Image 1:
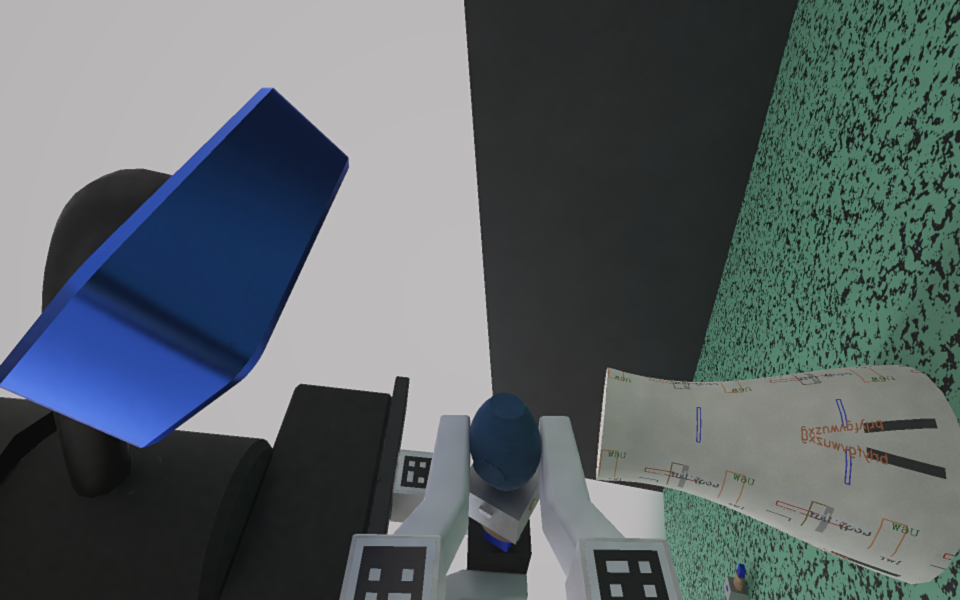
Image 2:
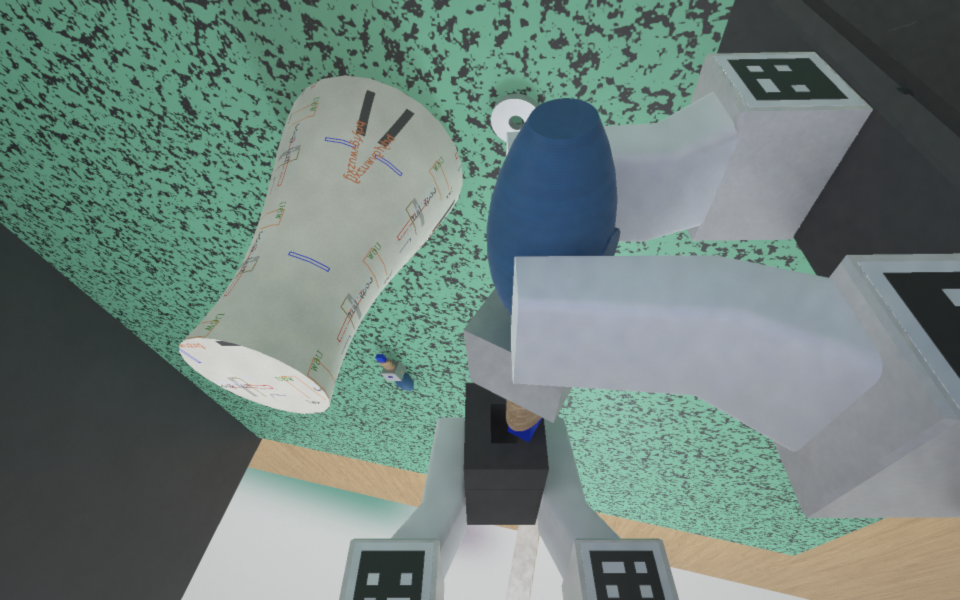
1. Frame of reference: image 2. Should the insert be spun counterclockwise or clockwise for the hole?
Counterclockwise

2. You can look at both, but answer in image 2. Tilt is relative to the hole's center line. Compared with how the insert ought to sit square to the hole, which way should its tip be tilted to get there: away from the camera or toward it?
Toward it

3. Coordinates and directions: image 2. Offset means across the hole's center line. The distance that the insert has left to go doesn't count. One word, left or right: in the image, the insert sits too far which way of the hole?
right

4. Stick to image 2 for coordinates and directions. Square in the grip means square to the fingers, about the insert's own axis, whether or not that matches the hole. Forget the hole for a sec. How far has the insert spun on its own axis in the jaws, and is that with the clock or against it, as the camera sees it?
30.5 degrees with the clock

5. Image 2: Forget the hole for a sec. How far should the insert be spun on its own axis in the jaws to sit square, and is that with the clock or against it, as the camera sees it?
30.5 degrees against the clock

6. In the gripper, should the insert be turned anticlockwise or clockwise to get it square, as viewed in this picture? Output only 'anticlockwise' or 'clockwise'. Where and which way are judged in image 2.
anticlockwise
